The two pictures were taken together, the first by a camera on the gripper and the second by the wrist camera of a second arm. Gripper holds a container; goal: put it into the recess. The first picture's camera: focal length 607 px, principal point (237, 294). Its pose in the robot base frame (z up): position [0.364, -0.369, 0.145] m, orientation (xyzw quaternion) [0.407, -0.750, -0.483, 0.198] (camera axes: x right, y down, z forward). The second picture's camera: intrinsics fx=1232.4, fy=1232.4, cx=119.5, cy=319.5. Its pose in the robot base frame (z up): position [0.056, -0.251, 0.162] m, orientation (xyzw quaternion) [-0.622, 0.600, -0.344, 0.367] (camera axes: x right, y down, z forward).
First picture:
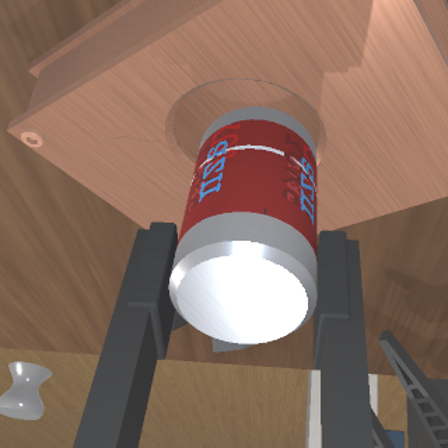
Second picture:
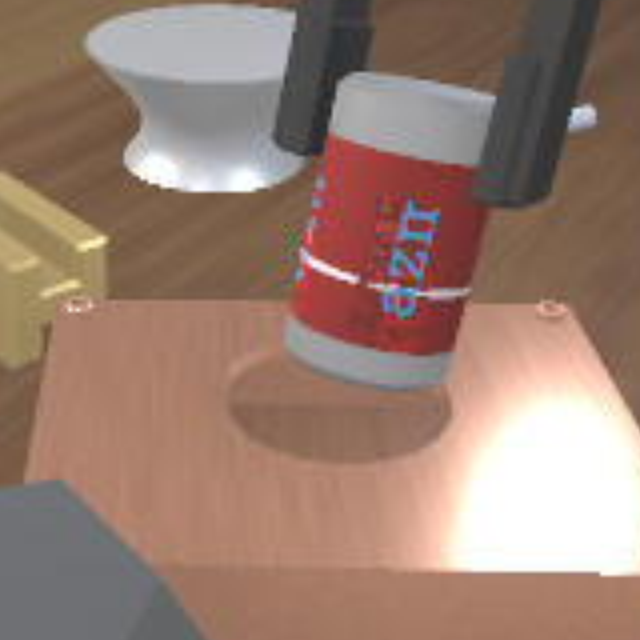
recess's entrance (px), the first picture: (245, 140)
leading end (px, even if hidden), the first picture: (258, 155)
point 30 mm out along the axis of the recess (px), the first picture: (234, 229)
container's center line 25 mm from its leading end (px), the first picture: (251, 214)
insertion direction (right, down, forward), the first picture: [0.10, -0.88, 0.46]
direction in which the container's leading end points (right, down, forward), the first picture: [0.09, -0.73, 0.68]
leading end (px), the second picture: (362, 364)
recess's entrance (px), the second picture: (333, 395)
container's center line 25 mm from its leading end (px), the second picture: (391, 241)
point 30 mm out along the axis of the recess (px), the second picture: (345, 260)
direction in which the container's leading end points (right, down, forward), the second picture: [-0.16, 0.94, 0.30]
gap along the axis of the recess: 7.3 mm
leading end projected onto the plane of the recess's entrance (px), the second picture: (359, 396)
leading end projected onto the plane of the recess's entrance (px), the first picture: (260, 134)

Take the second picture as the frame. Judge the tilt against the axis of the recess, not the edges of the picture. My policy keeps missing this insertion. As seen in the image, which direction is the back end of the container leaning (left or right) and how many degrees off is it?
Right, 7 degrees

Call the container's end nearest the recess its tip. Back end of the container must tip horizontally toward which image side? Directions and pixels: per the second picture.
Left

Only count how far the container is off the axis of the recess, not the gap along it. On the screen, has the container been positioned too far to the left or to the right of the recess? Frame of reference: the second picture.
It has been positioned too far to the right.

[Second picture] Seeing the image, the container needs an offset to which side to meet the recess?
The left

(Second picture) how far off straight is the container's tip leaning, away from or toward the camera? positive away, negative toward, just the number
-14°

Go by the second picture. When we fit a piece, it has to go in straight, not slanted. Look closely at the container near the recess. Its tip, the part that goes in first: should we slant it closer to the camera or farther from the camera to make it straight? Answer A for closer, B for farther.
B

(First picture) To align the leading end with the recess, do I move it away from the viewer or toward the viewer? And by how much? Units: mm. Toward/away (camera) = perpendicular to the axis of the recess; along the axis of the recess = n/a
away, 3.1 mm

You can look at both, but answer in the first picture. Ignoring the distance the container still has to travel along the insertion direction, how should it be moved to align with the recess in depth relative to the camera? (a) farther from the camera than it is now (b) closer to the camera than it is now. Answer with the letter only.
a

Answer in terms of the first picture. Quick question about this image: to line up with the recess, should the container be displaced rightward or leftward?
It should be displaced leftward.

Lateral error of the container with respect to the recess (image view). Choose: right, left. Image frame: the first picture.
Right
